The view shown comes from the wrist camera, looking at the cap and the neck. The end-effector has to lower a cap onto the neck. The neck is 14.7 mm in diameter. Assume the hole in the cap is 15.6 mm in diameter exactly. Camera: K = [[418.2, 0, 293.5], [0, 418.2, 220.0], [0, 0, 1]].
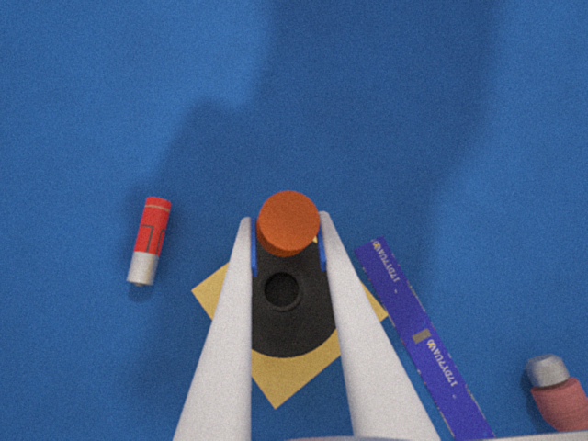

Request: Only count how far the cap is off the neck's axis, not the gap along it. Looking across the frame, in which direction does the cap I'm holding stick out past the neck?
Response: To the right.

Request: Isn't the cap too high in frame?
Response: Yes

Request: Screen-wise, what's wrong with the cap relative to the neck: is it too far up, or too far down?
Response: It's too far up on the screen.

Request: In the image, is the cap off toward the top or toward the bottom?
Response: Top

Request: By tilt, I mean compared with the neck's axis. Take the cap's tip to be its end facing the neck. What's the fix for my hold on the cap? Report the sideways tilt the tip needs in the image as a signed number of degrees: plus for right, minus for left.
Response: 11°

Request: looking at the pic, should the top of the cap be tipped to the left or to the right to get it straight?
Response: left
